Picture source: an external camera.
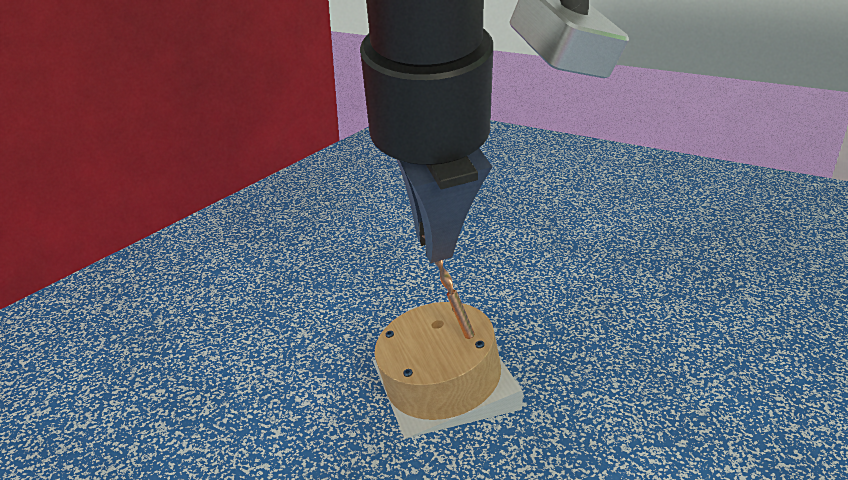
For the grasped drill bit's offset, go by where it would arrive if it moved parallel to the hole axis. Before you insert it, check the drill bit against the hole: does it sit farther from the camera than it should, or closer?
Closer
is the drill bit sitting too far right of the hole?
yes
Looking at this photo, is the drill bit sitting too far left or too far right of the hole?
It's sitting too far right.
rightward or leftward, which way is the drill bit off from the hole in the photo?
rightward
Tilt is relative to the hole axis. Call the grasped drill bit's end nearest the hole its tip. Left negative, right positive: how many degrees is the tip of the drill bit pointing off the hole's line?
9°
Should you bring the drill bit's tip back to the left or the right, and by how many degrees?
The left, 9°
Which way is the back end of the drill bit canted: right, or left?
It's canted left.
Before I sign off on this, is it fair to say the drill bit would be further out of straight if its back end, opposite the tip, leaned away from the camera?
Yes
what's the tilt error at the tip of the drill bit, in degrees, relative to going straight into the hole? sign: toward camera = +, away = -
+14°
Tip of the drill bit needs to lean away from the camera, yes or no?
Yes
